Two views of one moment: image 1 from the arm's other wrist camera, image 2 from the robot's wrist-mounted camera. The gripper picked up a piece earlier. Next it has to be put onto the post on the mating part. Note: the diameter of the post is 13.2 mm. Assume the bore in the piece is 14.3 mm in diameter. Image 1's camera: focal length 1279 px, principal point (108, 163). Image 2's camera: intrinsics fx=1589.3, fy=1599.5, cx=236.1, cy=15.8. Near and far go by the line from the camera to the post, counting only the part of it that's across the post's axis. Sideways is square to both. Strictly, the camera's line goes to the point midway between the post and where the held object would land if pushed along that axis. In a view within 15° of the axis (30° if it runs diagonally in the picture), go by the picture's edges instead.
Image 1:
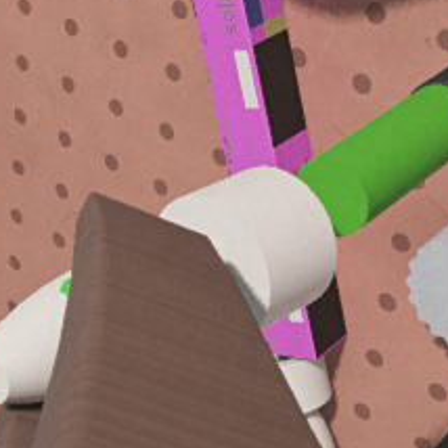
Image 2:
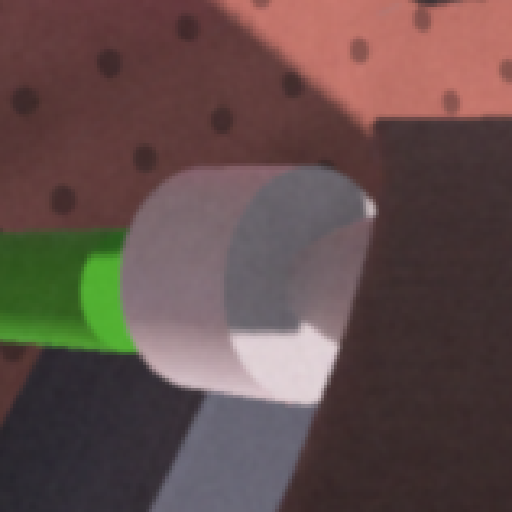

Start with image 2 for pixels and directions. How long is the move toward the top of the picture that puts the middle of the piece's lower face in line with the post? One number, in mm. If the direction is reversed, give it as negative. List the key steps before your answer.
Leading end at (204, 276), post at (134, 289)
Gap along the axis ≈ 13.2 mm
Pushed straight on, it lands at (136, 274)
Its miss has a component of 15.1 px toward the top of the picture
Scale that way ≈ 9.45 px/mm
Offset = 15.1 / 9.45 = 1.6 mm
Answer: -1.6
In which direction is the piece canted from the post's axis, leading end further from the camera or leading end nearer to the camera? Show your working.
Leading end at (204, 276)
20 mm back along its center line: (343, 286)
If it were straight, that would be at (326, 279)
The difference has a component of 18.3 px further from the camera
At about 8.6 px/mm, that's 18.3 / 8.6 = 2.1 mm
Its back end leans asin(2.1 / 20) = 6° that way, so its leading end points nearer to the camera
Answer: nearer
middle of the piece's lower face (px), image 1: (277, 236)
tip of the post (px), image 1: (330, 198)
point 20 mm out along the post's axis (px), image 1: (257, 250)
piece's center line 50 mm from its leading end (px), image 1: (28, 357)
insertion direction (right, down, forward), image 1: [0.65, -0.36, 0.67]
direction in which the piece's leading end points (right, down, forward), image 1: [0.70, -0.26, 0.66]
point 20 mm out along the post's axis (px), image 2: (240, 293)
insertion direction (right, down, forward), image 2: [-0.57, 0.12, 0.81]
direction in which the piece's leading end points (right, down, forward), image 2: [-0.65, 0.08, 0.75]
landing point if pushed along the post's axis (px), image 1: (324, 203)
